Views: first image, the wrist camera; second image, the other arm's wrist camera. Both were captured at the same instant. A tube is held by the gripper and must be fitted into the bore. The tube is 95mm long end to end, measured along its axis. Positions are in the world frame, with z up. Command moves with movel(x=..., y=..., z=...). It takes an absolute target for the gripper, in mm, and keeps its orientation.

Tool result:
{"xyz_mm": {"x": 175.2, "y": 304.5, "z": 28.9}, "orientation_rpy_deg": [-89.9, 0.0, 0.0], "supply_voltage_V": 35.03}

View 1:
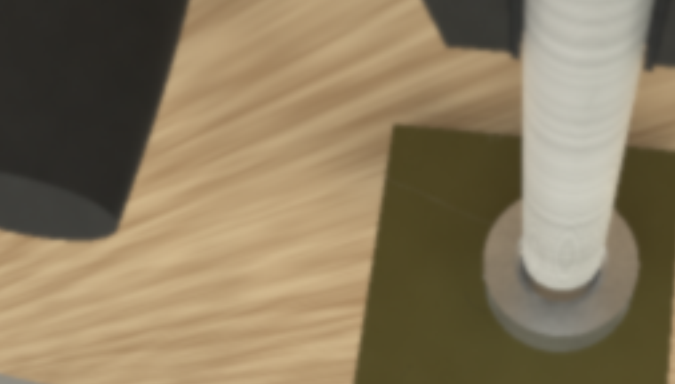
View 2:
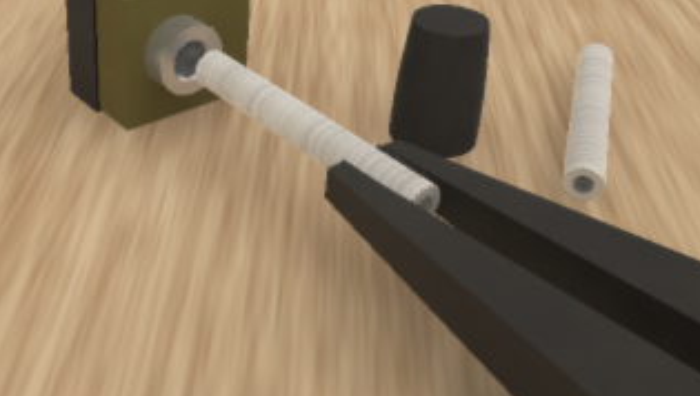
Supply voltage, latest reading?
35.03 V

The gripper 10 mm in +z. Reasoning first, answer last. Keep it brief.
Now at {"x": 175.2, "y": 304.5, "z": 28.9}
Move by {"x": 0.0, "y": 0.0, "z": 10.0}
x: 175.2 + 0.0 = 175.2
y: 304.5 + 0.0 = 304.5
z: 28.9 + 10.0 = 38.9
Answer: movel(x=175.2, y=304.5, z=38.9)
